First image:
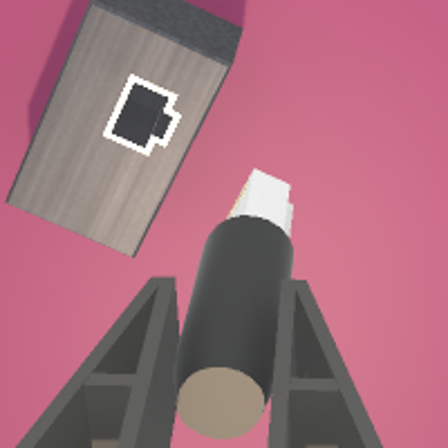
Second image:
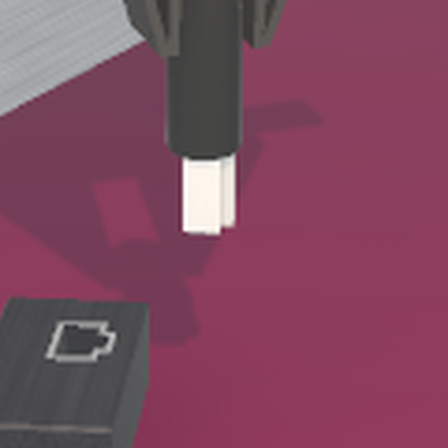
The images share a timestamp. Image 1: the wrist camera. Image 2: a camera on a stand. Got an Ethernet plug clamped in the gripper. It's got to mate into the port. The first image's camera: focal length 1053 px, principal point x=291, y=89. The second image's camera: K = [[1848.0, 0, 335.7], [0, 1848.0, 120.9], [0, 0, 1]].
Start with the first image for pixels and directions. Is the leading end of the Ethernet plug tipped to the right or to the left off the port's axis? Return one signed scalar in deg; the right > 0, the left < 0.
0

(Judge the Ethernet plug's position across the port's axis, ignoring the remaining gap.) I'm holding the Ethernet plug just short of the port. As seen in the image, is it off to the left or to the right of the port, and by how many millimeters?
To the right, 24.2 mm

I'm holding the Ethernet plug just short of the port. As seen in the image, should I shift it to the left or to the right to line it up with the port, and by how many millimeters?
To the left, 24.2 mm

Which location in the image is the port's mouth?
x=139, y=115

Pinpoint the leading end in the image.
x=257, y=202

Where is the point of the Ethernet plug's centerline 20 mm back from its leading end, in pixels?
x=244, y=273

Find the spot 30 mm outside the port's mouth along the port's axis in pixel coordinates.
x=102, y=201

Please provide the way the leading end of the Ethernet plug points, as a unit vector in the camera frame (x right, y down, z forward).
[0.07, -0.44, 0.90]

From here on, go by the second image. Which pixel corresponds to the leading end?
x=204, y=220

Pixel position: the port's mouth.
x=77, y=341

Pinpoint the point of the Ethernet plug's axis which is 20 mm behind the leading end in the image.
x=204, y=120

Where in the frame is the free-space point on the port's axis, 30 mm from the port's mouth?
x=72, y=195

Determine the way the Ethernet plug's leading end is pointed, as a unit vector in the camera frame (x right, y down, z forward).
[-0.02, 0.93, 0.37]

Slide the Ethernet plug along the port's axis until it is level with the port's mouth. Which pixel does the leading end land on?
x=205, y=327

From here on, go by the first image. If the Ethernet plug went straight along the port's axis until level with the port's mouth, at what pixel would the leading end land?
x=269, y=137
